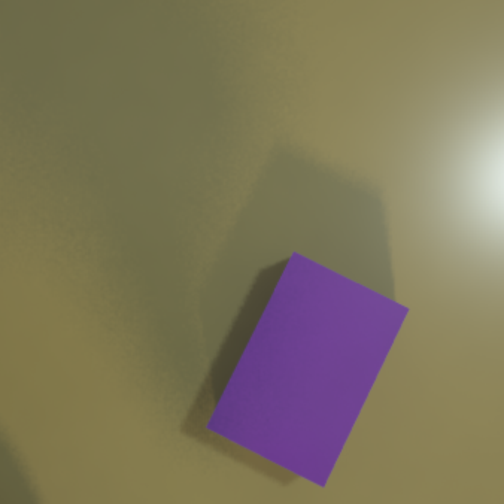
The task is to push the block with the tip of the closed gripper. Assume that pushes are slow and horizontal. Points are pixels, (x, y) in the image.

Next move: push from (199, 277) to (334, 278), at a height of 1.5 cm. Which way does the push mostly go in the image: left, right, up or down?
right

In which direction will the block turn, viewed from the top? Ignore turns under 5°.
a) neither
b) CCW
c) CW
c
